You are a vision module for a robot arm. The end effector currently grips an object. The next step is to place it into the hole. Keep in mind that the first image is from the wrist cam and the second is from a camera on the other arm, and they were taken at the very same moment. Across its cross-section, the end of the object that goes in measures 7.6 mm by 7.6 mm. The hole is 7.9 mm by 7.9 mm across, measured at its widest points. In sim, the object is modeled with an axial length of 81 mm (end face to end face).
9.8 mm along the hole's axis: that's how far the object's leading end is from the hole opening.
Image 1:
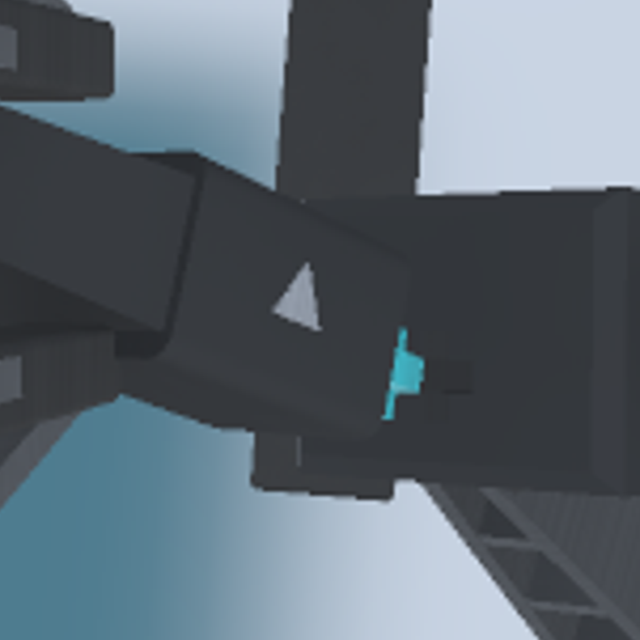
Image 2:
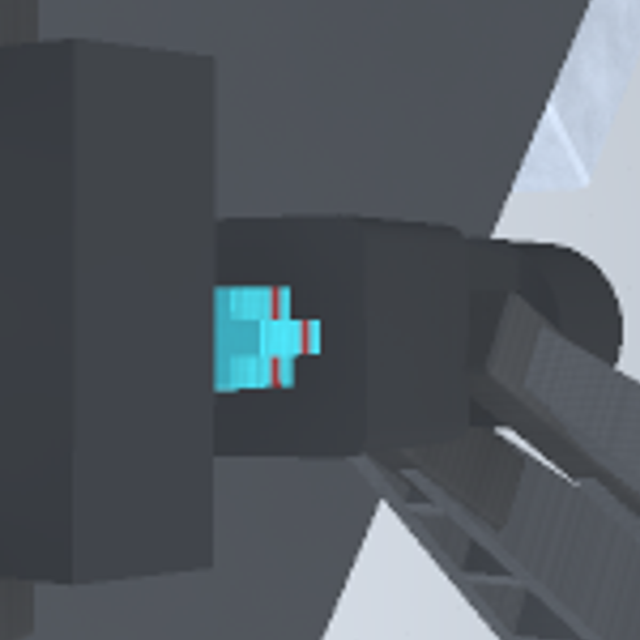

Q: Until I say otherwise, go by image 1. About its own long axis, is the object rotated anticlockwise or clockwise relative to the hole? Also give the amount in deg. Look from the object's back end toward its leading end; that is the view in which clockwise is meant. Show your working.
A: Across its leading end, its midline runs from [378, 419] to [394, 330]
Matched to the hole, that would run from [379, 419] to [394, 330]
So it's rolled about 1° clockwise
Answer: clockwise, 1°
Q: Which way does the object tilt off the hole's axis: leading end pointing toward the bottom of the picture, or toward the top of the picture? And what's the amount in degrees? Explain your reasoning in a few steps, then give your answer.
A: Leading end at [386, 375]
30 mm back along its center line: [141, 273]
If it were straight, that would be at [131, 371]
The difference has a component of 98.3 px toward the top of the picture
At about 13.61 px/mm, that's 98.3 / 13.61 = 7.2 mm
Its back end leans asin(7.2 / 30) = 14° that way, so its leading end points toward the bottom of the picture
Answer: down, 14°
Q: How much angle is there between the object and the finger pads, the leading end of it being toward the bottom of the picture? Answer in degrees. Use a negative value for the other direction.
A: 18
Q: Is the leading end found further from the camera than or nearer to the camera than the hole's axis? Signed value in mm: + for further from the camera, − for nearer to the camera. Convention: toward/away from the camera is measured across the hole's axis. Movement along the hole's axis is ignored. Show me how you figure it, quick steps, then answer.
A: Image 1: leading end at [386, 375], hole at [435, 376]
Image 2: leading end at [215, 338], hole at [129, 306]
Let g be the gap along the axis, d the offset away from image 1's camera, and s the offset downward in image 1
s ≈ 0.0 mm
In image 1 it looks 4.0 mm out along the axis: 0.6 g + 0.8 d = 4.0
In image 2 it looks 2.3 mm across the axis (down is positive): -1.0 d + 0.01 s = 2.3
Solving: g = 9.7 mm, d = -2.3 mm
Answer: -2.3
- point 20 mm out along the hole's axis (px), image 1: [284, 373]
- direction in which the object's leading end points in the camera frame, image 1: [0.68, 0.31, 0.67]
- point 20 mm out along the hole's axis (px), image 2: [299, 307]
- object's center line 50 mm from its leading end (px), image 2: [443, 332]
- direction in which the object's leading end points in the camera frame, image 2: [-0.48, 0.01, -0.88]
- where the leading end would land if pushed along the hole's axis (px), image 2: [129, 339]
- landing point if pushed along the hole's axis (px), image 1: [457, 376]
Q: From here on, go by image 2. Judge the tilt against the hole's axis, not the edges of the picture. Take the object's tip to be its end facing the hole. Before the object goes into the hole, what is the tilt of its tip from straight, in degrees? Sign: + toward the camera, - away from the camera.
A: +14°
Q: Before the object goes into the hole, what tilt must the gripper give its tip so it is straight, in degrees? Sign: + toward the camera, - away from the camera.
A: -14°
